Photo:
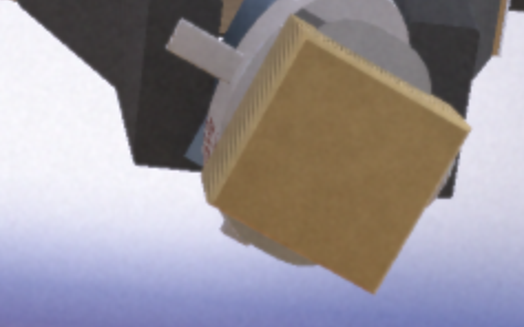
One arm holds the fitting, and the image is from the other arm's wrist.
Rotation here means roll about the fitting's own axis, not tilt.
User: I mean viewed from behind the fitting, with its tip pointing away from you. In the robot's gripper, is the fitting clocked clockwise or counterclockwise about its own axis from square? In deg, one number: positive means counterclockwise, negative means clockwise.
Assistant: 22.9
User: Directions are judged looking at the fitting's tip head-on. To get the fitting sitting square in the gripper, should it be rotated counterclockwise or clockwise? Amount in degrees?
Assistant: Counterclockwise, 22.9 degrees
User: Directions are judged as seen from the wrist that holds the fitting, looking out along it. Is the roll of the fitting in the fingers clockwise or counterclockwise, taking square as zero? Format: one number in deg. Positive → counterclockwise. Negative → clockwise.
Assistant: 22.9
